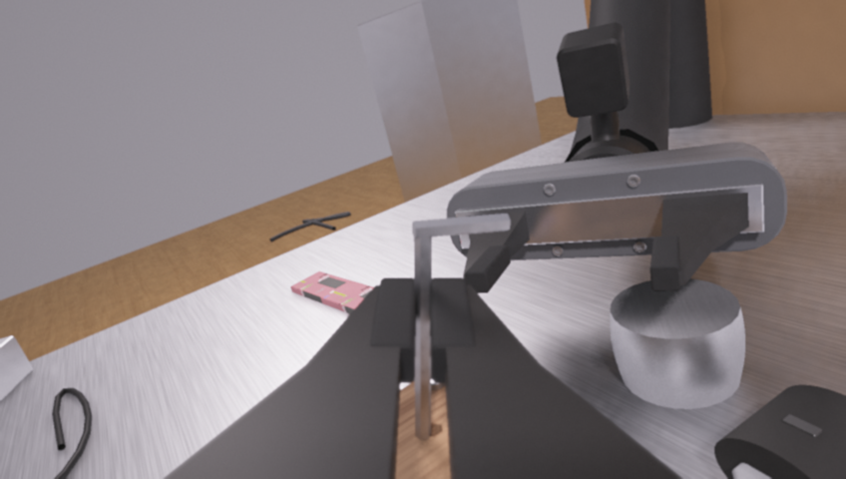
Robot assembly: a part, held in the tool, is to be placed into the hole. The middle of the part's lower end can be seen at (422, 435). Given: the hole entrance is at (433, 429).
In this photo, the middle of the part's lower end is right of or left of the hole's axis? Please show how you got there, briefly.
Tip at (422, 435), hole at (433, 429)
Gap along the axis ≈ 0.5 mm
Pushed straight in, it lands at (423, 437)
Its miss has a component of 11.9 px left
Scale that way ≈ 4.23 px/mm
Offset = 11.9 / 4.23 = 2.8 mm
Answer: Left

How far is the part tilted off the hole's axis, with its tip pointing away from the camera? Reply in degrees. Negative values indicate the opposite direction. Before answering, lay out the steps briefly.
If it were straight, the part would be seen about 51° from end-on
It's seen about 49° from end-on
Its rear end leans 51 - 49 = 2° towards the camera, so its tip points away from the camera
Answer: 2

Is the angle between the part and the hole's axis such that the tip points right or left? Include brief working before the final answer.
Tip at (422, 435)
50 mm back along its center line: (422, 236)
If it were straight, that would be at (363, 242)
The difference has a component of 57.9 px right
At about 4.93 px/mm, that's 57.9 / 4.93 = 11.7 mm
Its rear end leans asin(11.7 / 50) = 14° that way, so its tip points left
Answer: Left

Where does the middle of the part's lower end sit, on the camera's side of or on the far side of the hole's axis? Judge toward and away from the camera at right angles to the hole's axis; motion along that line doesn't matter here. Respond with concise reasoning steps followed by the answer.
Tip at (422, 435), hole at (433, 429)
Gap along the axis ≈ 0.5 mm
Pushed straight in, it lands at (423, 437)
Its miss has a component of 4.0 px towards the camera
Scale that way ≈ 2.83 px/mm
Offset = 4.0 / 2.83 = 1.4 mm
Answer: Camera's side
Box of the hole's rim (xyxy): [425, 423, 442, 436]
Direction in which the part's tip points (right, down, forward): [0.00, 0.93, 0.36]
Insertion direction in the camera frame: [0.24, 0.91, 0.34]
